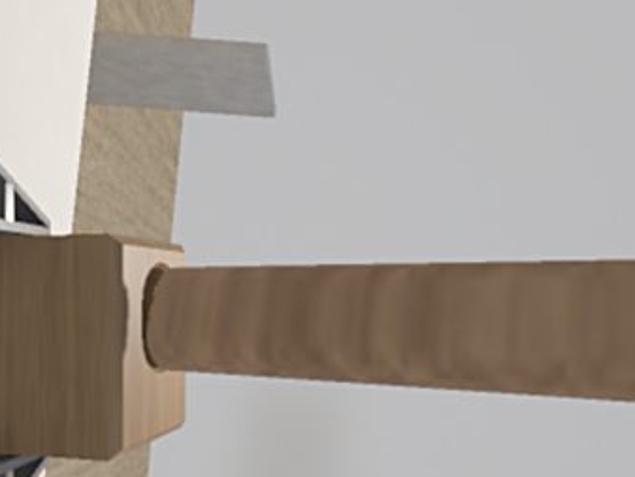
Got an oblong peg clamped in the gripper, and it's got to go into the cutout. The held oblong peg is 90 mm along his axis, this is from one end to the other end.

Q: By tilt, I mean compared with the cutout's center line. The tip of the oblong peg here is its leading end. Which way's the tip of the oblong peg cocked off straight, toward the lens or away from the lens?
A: Away
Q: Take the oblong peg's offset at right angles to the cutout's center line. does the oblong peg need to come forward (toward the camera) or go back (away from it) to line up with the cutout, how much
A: back, 9.8 mm
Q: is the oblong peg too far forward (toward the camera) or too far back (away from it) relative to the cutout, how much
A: too far forward, 9.8 mm
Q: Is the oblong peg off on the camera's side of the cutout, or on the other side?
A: the camera's side
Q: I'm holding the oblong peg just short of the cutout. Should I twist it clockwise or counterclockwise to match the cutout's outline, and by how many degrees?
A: Counterclockwise, 16.2 degrees.
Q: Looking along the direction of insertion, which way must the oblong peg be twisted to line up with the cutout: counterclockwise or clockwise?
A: counterclockwise
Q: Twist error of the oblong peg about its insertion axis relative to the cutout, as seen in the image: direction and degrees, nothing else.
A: clockwise 16.2°
